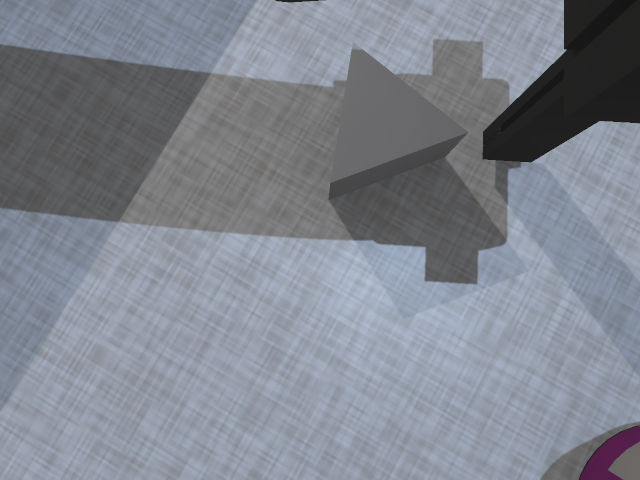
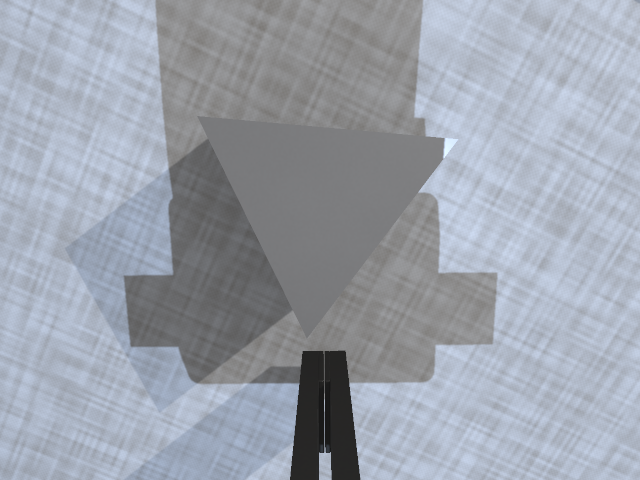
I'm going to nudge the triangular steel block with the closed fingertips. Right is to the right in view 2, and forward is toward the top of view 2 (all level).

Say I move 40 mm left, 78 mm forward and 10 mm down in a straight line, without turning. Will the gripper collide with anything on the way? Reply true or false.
true
